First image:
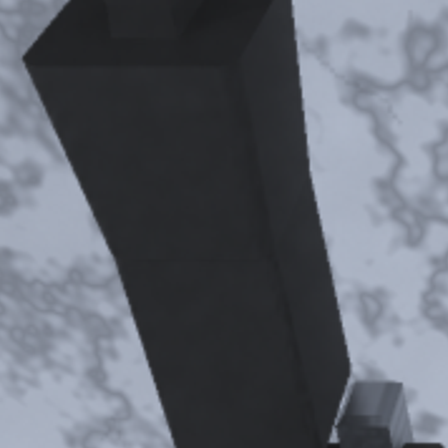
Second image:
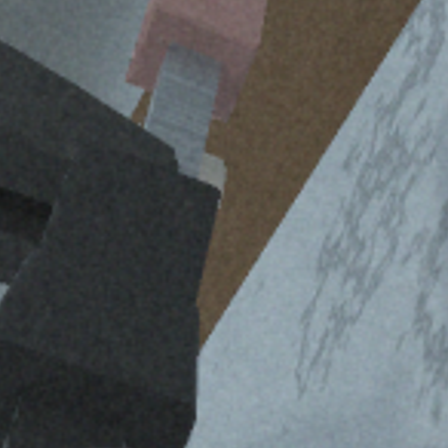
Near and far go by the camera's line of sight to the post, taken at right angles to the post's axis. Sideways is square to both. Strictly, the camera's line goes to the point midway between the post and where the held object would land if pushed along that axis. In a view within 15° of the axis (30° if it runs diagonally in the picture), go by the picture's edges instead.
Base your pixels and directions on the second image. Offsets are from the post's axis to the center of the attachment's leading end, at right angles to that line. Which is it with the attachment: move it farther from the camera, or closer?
Move it farther from the camera, 9.7 mm.
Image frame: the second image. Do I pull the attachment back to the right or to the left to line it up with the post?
right
